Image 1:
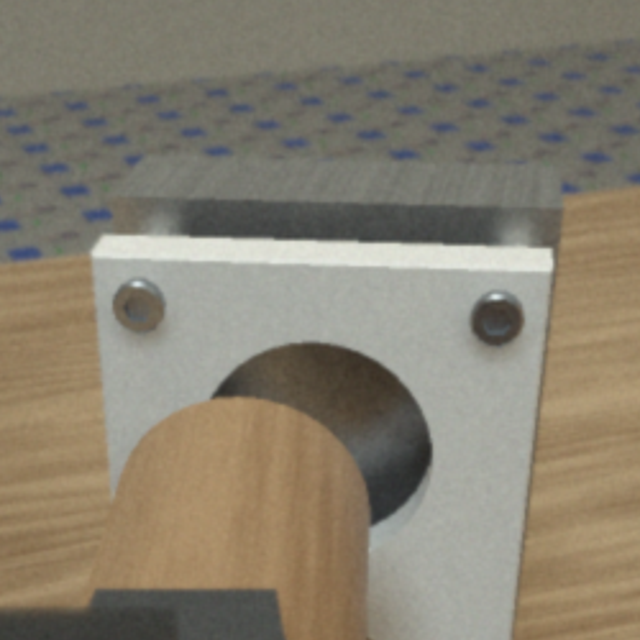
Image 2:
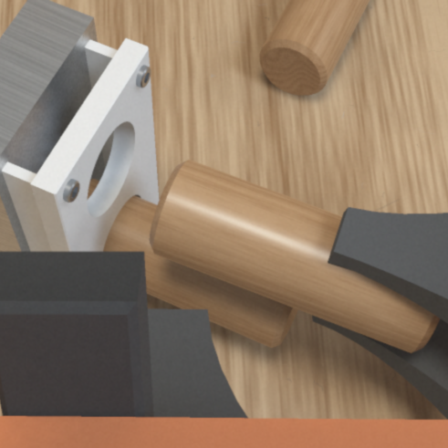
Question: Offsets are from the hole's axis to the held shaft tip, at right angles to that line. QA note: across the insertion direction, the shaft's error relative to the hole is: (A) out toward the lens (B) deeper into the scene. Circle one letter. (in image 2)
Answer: A

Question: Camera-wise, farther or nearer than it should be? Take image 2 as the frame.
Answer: Nearer

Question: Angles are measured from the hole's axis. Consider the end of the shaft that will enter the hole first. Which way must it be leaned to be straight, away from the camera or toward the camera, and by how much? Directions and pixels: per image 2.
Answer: Away from the camera, 4.8°

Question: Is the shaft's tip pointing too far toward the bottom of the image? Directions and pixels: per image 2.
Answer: Yes

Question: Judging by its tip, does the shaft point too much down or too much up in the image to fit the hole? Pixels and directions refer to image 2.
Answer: down

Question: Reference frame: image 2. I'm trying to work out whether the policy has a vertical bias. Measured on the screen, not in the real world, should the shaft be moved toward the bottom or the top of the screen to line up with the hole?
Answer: Top
